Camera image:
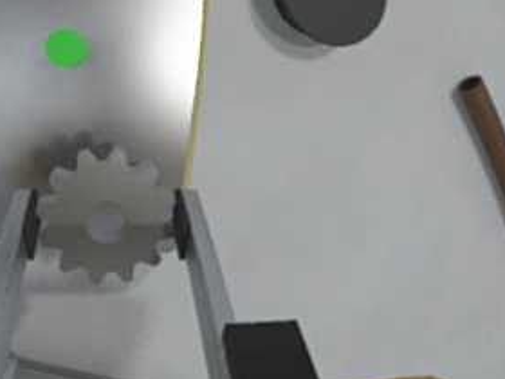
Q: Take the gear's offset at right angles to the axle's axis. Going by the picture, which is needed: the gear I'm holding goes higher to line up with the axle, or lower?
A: higher

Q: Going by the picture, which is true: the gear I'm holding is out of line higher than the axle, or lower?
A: lower

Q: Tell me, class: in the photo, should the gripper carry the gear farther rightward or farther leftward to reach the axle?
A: It should carry it farther leftward.

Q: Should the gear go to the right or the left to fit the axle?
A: It should go to the left.

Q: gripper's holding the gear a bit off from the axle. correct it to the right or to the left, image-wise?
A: to the left
